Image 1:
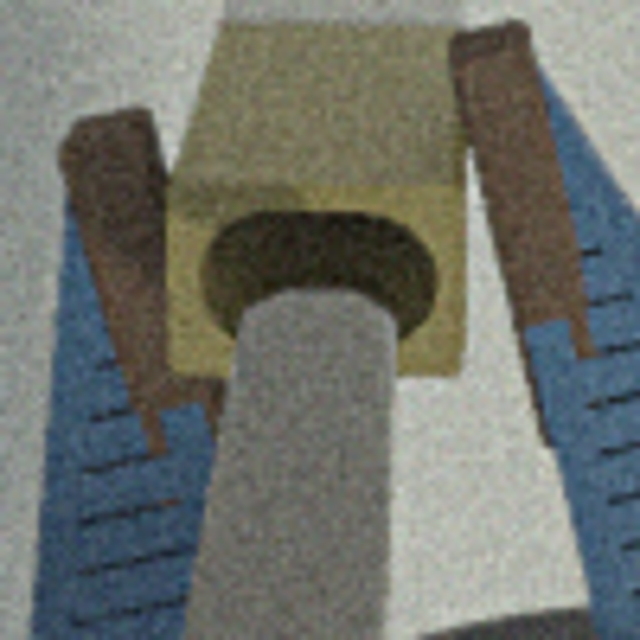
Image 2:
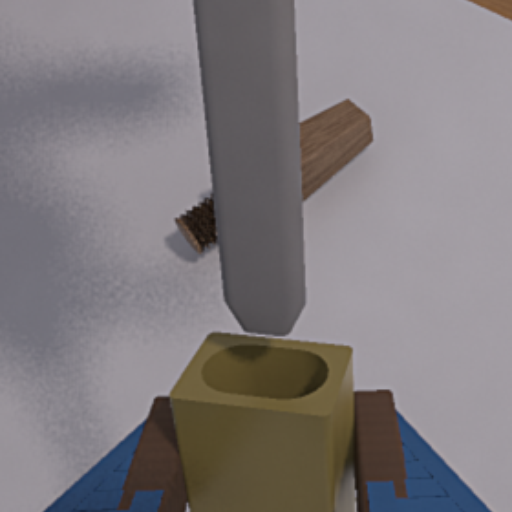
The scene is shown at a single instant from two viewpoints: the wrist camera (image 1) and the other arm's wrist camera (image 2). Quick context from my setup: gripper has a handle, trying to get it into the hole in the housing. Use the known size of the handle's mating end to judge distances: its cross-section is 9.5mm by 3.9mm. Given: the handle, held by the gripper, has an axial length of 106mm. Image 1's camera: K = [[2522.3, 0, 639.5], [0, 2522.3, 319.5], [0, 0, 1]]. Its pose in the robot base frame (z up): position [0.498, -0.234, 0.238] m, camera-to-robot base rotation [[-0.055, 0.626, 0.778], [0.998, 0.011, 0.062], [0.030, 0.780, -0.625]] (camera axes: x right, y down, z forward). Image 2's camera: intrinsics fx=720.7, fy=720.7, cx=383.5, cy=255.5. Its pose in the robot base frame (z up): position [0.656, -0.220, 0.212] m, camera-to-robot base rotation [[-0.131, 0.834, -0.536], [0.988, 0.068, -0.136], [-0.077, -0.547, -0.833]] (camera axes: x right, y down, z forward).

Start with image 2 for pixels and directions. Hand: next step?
It's lined up and straight, so guide it straight in.
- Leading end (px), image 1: (320, 307)
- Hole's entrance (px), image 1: (317, 282)
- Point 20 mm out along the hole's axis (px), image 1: (300, 414)
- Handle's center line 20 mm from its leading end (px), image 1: (305, 446)
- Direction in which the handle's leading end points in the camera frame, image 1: [-0.08, -0.38, 0.92]
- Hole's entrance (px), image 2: (265, 370)
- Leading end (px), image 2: (267, 329)
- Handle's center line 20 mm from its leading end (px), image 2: (255, 168)
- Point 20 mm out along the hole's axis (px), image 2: (251, 219)
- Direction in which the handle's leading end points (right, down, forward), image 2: [-0.02, 0.88, 0.48]
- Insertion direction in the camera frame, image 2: [-0.01, 0.88, 0.48]
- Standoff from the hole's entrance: 6 mm
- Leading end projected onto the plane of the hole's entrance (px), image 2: (270, 368)
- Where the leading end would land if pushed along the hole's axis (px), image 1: (324, 274)
